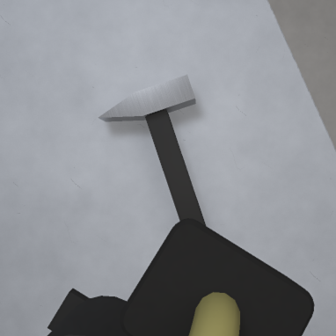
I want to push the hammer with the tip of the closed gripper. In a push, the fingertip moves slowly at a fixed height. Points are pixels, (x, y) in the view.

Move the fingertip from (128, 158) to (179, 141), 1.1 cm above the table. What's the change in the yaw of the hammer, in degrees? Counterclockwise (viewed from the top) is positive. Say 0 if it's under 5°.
32
